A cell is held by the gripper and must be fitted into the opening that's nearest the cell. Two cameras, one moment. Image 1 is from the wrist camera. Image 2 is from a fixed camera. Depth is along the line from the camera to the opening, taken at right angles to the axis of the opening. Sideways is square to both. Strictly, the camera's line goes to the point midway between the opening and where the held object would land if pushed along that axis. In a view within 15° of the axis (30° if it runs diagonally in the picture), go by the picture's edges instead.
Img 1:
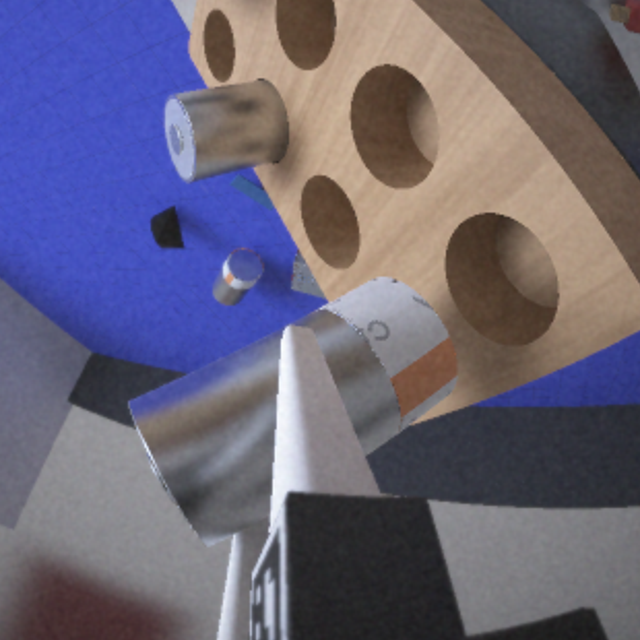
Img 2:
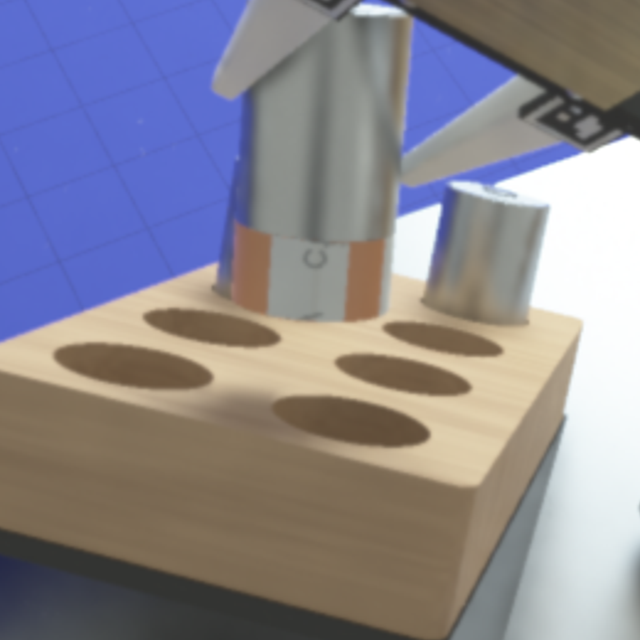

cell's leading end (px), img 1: x=406, y=339
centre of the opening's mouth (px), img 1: x=497, y=282
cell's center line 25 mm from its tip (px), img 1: x=319, y=394
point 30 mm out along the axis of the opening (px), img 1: x=413, y=334
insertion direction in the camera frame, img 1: [0.86, -0.26, 0.45]
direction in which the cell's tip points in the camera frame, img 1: [0.85, -0.35, 0.39]
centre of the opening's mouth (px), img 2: x=352, y=420
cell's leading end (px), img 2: x=310, y=303
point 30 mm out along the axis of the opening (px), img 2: x=378, y=283
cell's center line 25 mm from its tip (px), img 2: x=318, y=185
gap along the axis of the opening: 0.0224 m
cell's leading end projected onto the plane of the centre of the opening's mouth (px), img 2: x=292, y=405
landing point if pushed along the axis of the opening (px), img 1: x=466, y=303
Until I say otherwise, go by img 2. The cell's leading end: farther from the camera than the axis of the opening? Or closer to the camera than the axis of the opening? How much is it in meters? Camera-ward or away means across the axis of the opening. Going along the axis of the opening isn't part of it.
0.0031 m farther
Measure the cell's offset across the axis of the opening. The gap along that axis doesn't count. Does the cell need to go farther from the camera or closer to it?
Closer to the camera, by 3.1 mm.
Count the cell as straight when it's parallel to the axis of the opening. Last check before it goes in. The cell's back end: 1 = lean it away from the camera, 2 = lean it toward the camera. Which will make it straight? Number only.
1
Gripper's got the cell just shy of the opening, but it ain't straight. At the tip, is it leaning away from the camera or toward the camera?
Away
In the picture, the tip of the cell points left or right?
right
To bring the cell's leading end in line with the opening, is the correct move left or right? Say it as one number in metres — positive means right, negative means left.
0.0129
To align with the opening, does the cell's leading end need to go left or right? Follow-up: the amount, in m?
0.0129 m right
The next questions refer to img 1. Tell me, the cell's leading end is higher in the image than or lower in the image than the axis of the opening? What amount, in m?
0.0003 m lower
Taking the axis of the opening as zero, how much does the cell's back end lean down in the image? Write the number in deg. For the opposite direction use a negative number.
3
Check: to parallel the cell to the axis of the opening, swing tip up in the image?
no
